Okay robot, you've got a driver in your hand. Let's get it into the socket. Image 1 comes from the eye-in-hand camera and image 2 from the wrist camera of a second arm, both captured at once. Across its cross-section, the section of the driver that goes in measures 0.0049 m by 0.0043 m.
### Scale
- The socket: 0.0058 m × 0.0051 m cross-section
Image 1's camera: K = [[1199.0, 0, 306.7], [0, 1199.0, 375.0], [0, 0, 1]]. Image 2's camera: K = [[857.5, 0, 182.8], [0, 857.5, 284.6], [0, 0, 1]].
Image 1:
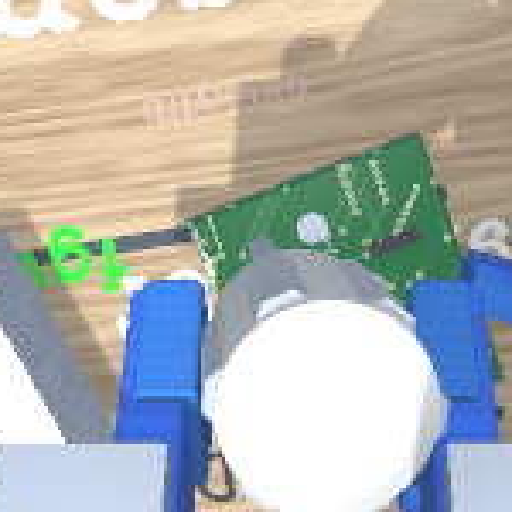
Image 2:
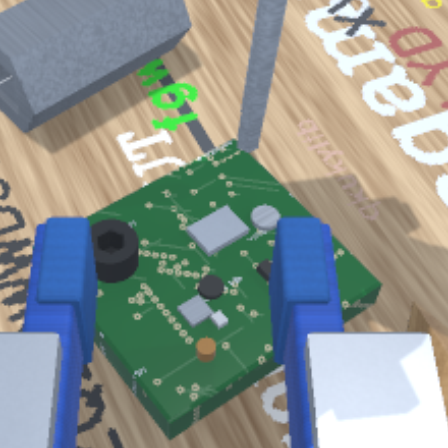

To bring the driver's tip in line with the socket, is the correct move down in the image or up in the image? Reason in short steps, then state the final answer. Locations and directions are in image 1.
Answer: Tip at [261, 247], socket at [324, 401]
Gap along the axis ≈ 6.4 mm
Pushed straight in, it lands at [261, 242]
Its miss has a component of 158.8 px up in the image
Scale that way ≈ 4.91 px/mm
Offset = 158.8 / 4.91 = 32.3 mm
=> Down
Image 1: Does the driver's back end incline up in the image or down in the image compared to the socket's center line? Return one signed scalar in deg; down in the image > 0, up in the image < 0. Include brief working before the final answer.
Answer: Tip at [261, 247]
50 mm back along its center line: [280, 292]
If it were straight, that would be at [261, 297]
The difference has a component of 4.1 px up in the image
At about 6.55 px/mm, that's 4.1 / 6.55 = 0.6 mm
Its back end leans asin(0.6 / 50) = 1° that way, so its tip points down in the image
=> -1
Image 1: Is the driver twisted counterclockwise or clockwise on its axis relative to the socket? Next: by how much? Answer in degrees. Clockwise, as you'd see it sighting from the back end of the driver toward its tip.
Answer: 5 degrees clockwise
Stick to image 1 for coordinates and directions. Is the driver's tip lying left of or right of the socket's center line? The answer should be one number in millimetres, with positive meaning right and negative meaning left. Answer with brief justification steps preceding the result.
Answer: Tip at [261, 247], socket at [324, 401]
Gap along the axis ≈ 6.4 mm
Pushed straight in, it lands at [261, 242]
Its miss has a component of 63.1 px left
Scale that way ≈ 5.01 px/mm
Offset = 63.1 / 5.01 = 12.6 mm
=> -12.6
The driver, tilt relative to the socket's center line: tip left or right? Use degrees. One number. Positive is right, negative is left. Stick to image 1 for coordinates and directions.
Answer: -3
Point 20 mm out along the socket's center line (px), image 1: [330, 430]
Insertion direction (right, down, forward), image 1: [-0.04, -0.25, 0.97]
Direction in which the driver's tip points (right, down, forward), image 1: [-0.09, -0.24, 0.97]
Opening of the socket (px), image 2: [110, 240]
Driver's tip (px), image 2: [247, 144]
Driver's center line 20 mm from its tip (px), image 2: [259, 75]
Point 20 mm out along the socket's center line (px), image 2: [105, 175]
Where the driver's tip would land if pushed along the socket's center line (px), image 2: [244, 165]
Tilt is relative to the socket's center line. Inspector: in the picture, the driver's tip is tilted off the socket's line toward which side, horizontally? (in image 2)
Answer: Left
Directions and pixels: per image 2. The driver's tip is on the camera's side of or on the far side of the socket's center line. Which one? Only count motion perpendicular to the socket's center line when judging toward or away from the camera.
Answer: Far side
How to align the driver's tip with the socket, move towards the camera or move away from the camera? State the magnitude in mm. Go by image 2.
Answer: 21.4 mm towards
